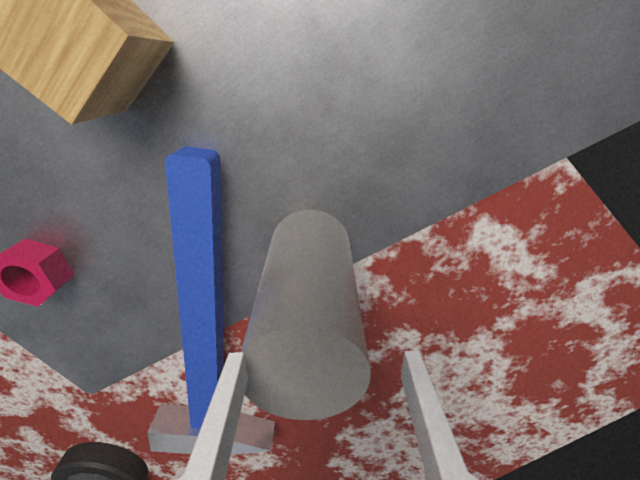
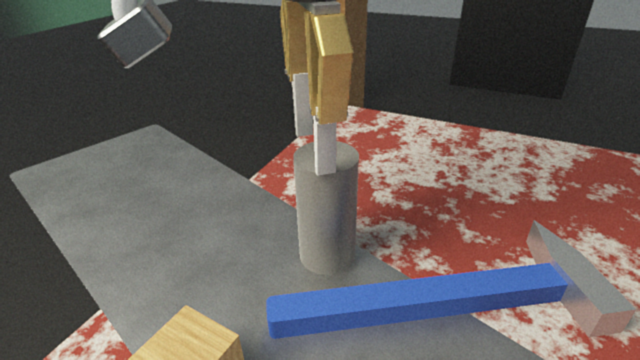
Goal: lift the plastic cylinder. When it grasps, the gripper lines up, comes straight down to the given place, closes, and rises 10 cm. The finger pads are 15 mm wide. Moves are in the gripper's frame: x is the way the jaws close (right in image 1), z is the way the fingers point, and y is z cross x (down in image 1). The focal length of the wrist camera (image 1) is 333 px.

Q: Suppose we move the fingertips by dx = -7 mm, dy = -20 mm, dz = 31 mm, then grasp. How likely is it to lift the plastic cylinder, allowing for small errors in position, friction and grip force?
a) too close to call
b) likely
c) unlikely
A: c
